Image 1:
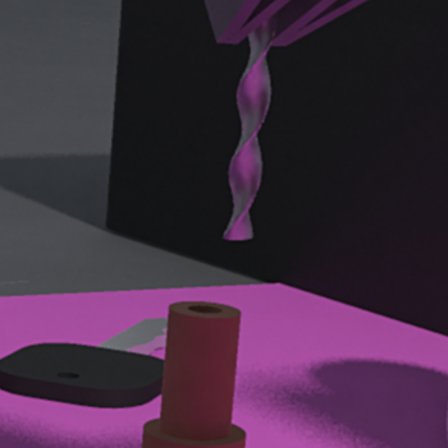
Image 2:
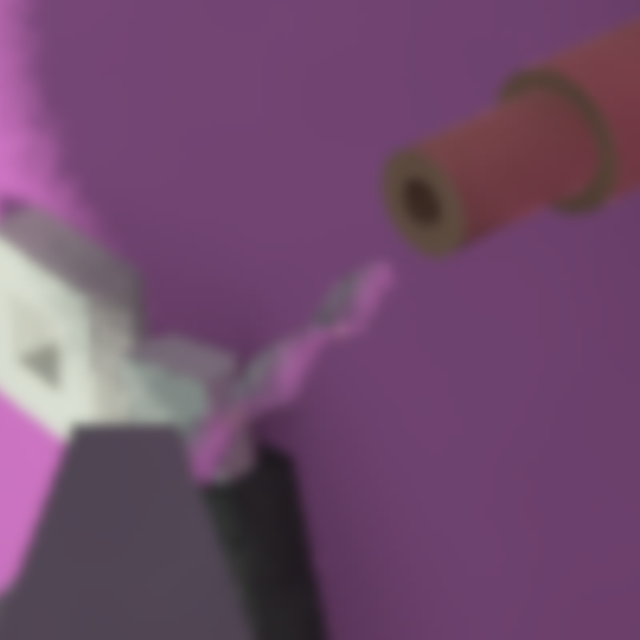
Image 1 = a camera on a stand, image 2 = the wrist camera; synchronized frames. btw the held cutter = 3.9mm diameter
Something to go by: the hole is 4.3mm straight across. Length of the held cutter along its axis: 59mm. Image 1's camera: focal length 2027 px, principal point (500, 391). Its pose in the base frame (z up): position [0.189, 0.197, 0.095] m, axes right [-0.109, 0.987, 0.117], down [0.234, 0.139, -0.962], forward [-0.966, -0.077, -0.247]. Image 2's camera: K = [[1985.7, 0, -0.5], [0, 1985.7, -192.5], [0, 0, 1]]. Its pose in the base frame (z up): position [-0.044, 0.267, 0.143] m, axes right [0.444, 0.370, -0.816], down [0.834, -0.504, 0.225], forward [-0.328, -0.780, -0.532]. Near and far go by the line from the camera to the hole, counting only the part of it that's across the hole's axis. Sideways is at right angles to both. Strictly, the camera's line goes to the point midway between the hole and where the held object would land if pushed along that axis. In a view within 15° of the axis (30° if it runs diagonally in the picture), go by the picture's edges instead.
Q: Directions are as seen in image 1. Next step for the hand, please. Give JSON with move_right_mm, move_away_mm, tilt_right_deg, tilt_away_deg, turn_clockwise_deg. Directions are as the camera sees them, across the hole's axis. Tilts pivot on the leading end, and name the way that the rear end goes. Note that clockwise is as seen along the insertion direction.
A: {"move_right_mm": -3.3, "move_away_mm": 5.1, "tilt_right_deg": -1, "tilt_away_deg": 13, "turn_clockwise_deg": 0}
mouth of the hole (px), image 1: (205, 309)
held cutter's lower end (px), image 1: (238, 236)
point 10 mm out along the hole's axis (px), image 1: (211, 231)
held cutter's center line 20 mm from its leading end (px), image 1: (255, 81)
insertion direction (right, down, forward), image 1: [-0.12, 0.96, 0.25]
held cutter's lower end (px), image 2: (382, 281)
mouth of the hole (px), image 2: (421, 203)
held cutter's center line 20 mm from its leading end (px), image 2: (219, 431)
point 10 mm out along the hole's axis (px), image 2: (330, 246)
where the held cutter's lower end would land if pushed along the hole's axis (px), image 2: (479, 233)
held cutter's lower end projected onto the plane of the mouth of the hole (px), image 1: (230, 320)
